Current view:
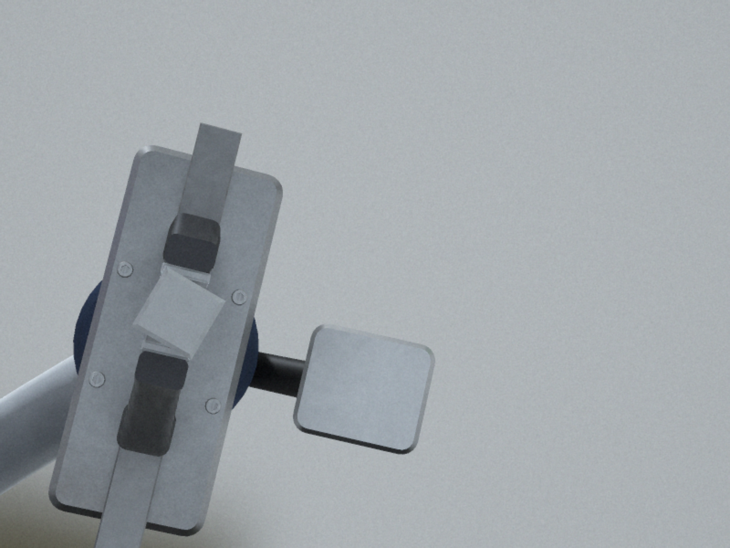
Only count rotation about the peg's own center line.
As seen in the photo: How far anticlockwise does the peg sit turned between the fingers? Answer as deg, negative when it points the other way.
-17
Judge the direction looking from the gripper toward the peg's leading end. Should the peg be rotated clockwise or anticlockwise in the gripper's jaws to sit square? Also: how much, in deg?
clockwise, 17 deg
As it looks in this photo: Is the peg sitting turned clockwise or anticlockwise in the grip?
clockwise
